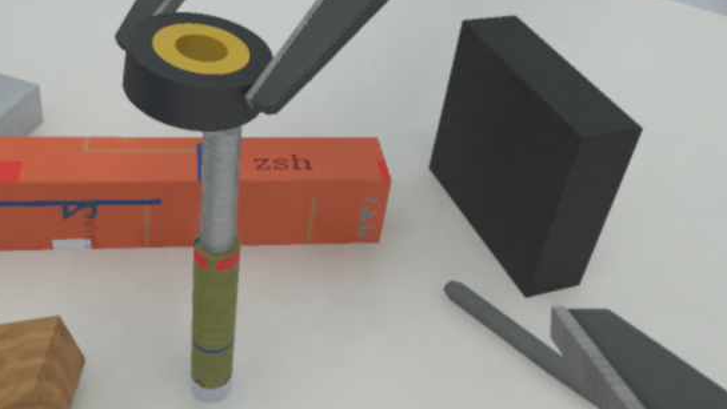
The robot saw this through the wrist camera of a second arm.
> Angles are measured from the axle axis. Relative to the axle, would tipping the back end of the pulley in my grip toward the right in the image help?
No

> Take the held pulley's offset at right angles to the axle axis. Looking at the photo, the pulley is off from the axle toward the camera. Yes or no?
Yes

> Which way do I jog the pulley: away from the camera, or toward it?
away

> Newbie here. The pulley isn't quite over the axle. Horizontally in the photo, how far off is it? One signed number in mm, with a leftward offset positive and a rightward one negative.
+7.0 mm

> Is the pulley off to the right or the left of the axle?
It's off to the left.

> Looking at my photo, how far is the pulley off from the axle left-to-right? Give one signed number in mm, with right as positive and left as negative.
-7.0 mm
